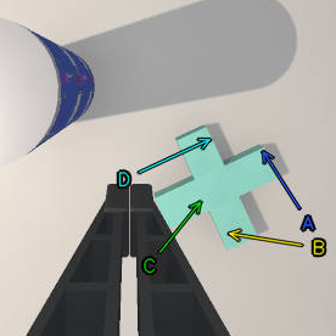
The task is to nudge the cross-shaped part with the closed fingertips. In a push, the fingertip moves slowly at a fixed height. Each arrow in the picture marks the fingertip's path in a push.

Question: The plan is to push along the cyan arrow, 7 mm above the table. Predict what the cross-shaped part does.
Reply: It slides, and turns clockwise by about 35° (seen from above).
